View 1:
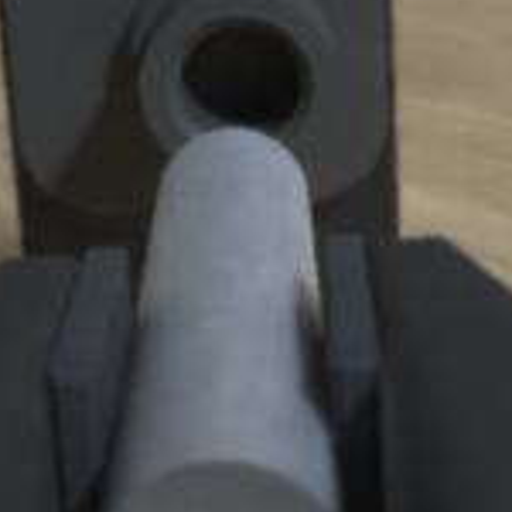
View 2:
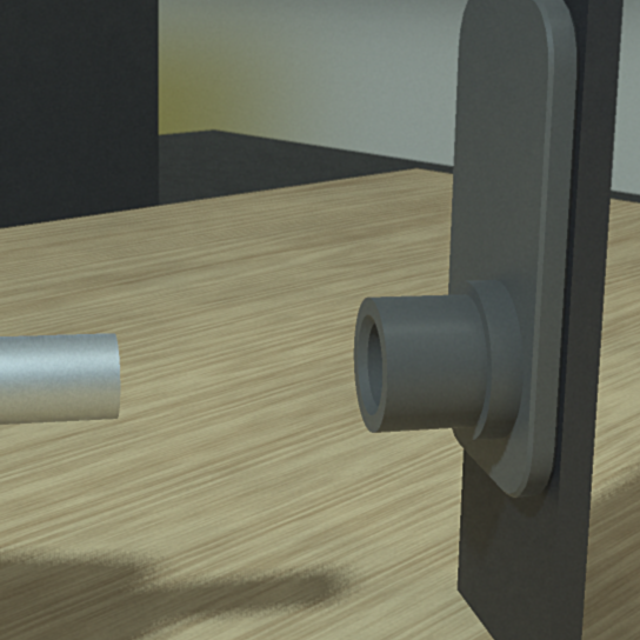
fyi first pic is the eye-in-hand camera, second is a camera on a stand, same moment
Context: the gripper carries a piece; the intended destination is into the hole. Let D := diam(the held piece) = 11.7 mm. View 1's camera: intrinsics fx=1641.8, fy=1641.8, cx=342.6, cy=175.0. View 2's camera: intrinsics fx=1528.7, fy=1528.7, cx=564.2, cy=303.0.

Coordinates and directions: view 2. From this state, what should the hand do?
It's lined up and straight, so push it straight in.
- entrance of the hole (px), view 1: [240, 88]
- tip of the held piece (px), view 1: [233, 200]
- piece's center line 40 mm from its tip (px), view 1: [226, 420]
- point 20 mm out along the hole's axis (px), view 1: [236, 145]
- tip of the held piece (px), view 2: [115, 376]
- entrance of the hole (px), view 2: [369, 364]
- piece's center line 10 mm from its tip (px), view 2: [38, 379]
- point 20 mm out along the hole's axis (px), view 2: [230, 371]
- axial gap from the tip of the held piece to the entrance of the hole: 36 mm
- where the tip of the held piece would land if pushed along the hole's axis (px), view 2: [369, 364]
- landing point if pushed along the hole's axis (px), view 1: [240, 88]
